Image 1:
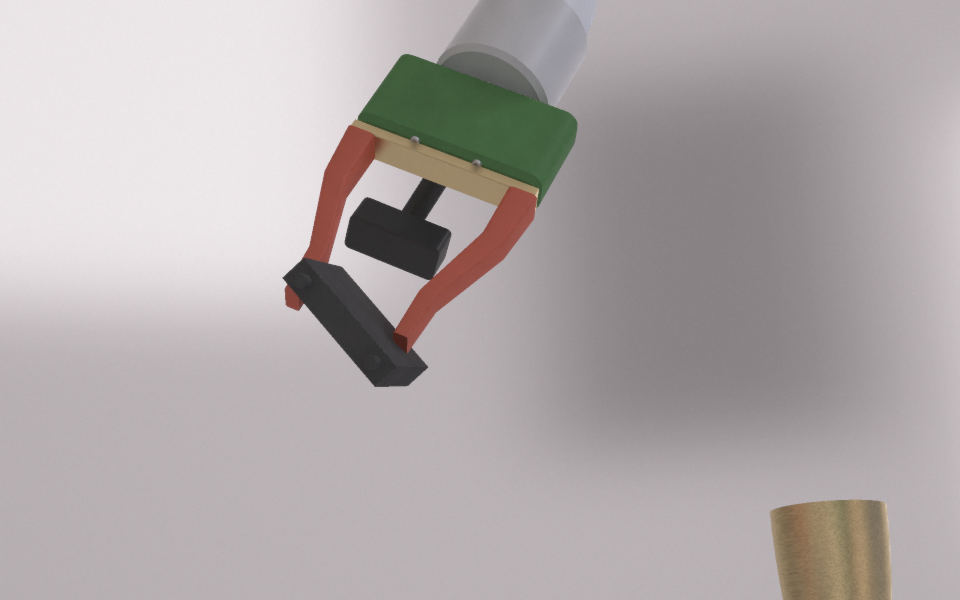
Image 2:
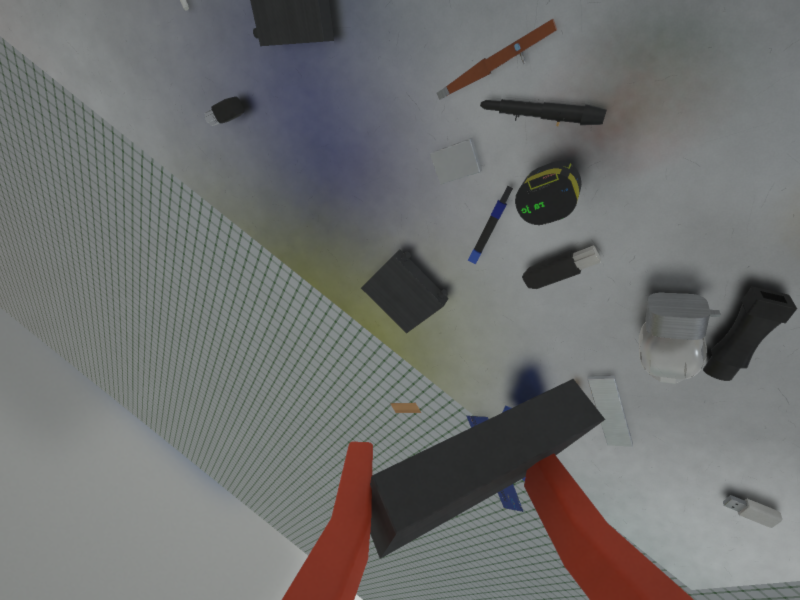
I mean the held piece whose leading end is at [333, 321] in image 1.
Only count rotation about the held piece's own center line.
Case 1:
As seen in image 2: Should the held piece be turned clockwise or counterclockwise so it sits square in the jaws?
Clockwise
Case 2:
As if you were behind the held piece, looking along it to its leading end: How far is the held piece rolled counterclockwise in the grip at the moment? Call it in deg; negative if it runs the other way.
+27
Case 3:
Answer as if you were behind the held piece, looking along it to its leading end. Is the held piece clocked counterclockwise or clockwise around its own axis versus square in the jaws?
Counterclockwise
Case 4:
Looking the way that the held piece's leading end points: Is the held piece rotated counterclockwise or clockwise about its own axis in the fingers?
Counterclockwise
